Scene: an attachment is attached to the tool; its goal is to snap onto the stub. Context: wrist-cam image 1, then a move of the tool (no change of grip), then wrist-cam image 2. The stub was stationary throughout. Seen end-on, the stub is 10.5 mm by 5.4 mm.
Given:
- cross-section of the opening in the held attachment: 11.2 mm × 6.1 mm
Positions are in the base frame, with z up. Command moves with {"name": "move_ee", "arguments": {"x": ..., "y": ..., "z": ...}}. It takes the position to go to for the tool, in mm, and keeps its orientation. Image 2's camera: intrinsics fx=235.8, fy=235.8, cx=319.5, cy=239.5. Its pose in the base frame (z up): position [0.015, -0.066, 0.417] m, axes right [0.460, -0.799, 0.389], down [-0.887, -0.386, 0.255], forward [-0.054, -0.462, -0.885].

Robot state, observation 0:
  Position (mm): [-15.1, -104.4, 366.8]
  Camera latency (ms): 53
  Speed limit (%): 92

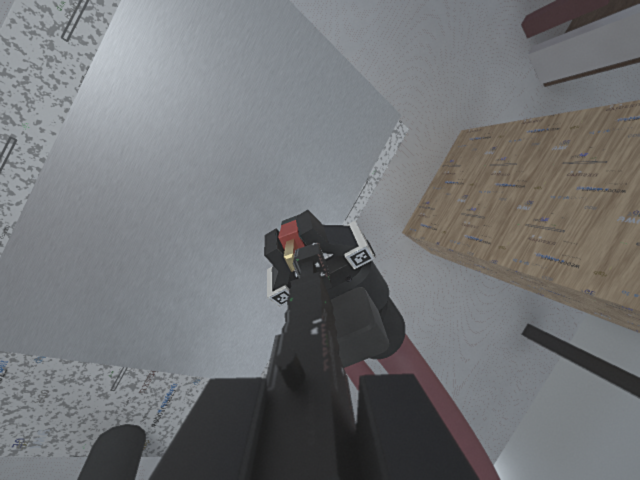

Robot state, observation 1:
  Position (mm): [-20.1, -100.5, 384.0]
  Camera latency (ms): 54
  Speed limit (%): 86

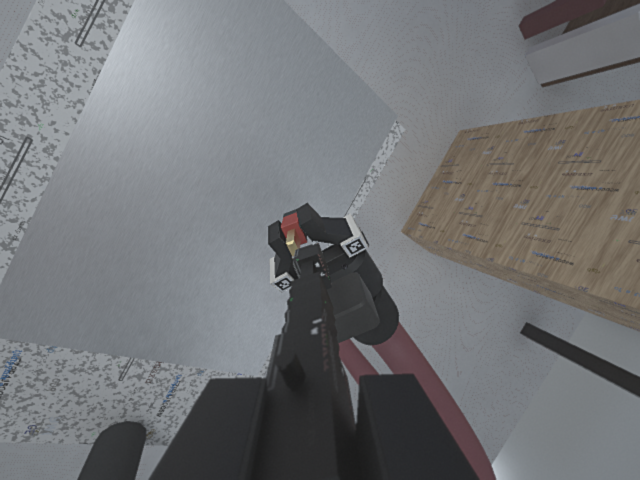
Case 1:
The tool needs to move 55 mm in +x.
{"name": "move_ee", "arguments": {"x": 34.9, "y": -100.5, "z": 384.0}}
